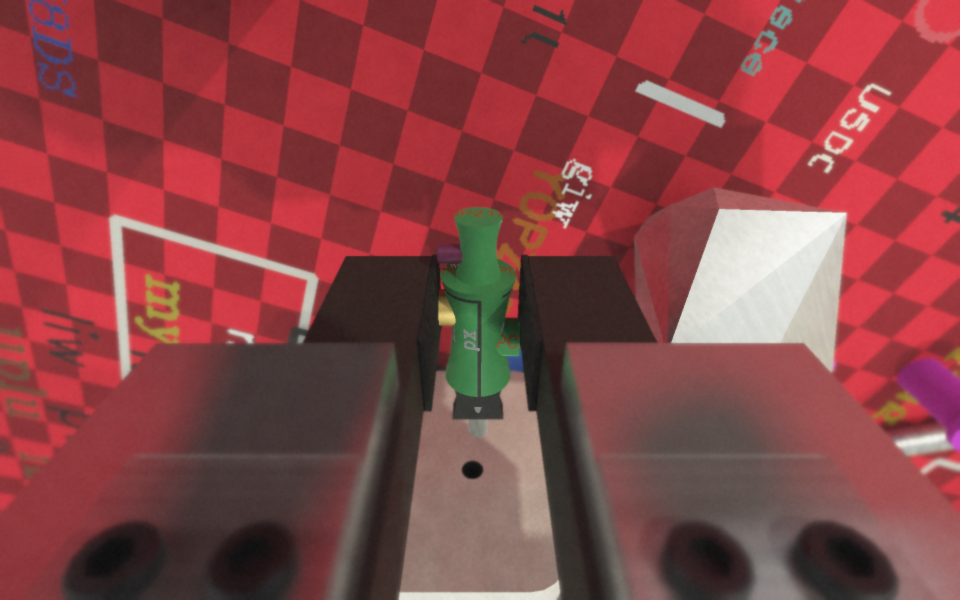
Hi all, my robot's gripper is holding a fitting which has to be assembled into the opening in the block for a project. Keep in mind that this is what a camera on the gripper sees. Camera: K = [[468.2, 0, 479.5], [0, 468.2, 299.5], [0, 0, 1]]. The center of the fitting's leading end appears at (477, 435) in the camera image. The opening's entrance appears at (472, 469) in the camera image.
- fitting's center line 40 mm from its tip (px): (478, 251)
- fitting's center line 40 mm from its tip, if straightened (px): (477, 251)
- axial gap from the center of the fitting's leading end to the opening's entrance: 10.5 mm

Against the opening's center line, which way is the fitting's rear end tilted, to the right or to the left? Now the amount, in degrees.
right, 0.1°

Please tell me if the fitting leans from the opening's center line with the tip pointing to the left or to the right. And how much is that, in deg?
left, 0.1°
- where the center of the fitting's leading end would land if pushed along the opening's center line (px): (477, 469)
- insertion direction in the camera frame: [0.00, 0.83, 0.56]
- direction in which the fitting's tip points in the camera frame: [0.00, 0.83, 0.56]
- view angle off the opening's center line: 36.3°
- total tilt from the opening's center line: 0.2°
